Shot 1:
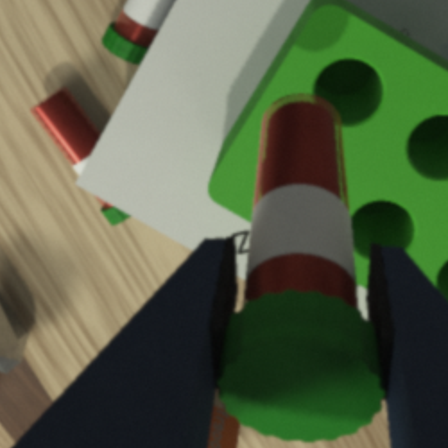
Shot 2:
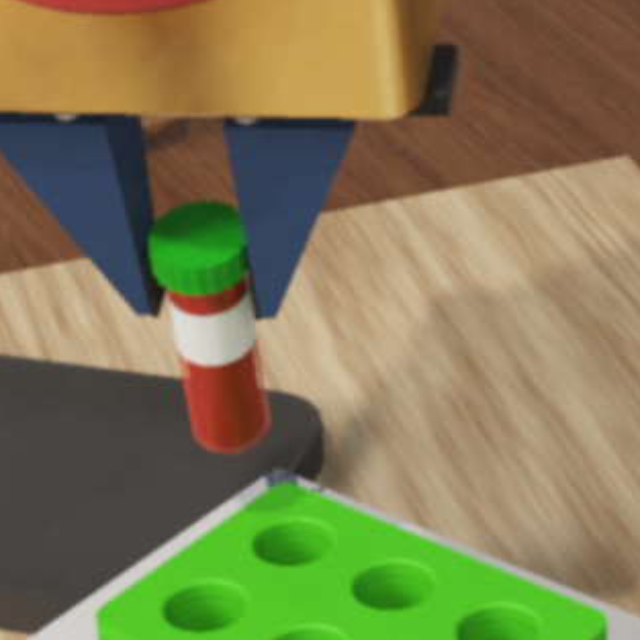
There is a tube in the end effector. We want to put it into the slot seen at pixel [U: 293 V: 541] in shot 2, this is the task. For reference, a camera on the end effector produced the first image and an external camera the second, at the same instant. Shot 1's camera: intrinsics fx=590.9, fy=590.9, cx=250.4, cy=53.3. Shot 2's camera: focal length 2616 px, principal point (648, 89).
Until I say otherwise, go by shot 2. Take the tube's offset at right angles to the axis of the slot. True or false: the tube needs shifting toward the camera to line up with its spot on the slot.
True
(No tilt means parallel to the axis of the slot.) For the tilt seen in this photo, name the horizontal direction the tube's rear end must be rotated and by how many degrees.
Right, 3°
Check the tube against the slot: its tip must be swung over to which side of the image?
Left
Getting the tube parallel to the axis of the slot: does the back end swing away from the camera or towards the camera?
Away
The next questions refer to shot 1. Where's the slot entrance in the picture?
(348, 92)
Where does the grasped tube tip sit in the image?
(301, 124)
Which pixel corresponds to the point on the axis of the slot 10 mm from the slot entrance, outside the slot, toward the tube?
(351, 104)
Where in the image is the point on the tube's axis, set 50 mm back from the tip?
(300, 343)
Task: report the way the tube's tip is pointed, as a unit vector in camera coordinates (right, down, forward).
[0.08, -0.48, 0.87]
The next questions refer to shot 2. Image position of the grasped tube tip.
(232, 428)
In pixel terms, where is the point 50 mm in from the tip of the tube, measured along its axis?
(203, 260)
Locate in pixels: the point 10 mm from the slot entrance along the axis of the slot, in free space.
(290, 502)
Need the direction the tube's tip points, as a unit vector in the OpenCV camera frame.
[0.01, 0.76, 0.65]
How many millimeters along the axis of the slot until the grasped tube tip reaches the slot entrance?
28 mm
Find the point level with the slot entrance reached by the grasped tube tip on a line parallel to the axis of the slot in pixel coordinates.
(240, 535)
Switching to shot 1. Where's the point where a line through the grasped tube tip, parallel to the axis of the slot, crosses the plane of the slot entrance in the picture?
(301, 86)
